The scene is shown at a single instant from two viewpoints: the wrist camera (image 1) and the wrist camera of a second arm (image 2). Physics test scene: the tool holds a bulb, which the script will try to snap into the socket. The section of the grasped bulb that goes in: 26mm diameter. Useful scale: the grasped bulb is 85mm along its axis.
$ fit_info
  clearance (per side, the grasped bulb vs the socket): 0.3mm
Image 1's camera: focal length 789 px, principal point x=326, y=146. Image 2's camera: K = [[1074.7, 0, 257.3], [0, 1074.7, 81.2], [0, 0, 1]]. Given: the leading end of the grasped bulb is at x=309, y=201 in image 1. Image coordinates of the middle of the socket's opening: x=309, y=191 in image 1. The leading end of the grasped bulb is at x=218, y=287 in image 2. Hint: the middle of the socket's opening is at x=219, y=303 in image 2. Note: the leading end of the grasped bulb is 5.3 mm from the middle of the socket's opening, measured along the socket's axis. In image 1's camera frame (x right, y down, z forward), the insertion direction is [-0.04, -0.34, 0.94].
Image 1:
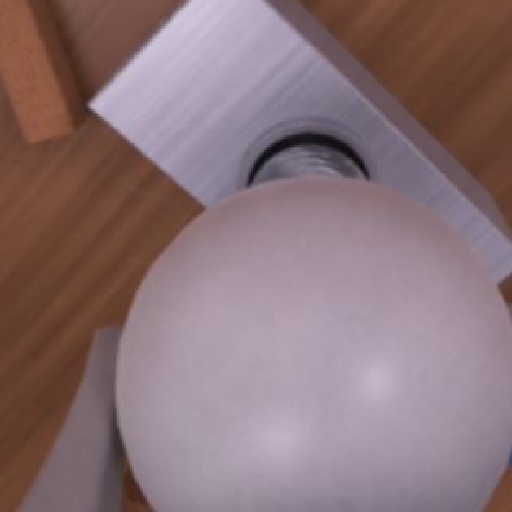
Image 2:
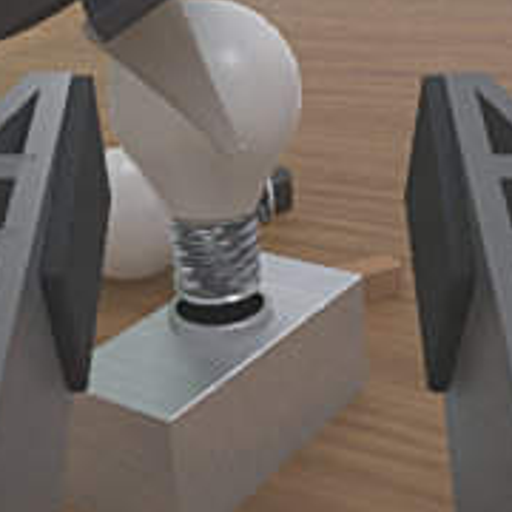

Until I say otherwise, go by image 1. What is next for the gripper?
It's lined up and straight, so guide it straight in.
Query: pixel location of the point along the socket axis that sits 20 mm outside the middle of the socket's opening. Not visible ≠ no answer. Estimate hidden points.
x=311, y=233
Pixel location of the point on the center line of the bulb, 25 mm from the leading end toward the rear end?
x=312, y=258
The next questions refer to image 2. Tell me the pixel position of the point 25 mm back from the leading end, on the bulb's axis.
x=212, y=206
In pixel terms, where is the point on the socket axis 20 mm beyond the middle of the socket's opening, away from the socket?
x=214, y=240
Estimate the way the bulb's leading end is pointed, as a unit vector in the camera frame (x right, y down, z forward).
[0.06, 0.97, 0.25]
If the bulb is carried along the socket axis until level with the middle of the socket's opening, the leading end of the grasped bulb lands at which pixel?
x=219, y=304
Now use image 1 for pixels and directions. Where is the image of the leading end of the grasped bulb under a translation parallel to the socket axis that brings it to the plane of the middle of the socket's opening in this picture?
x=309, y=191
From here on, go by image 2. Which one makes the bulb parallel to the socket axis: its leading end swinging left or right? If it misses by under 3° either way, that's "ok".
ok
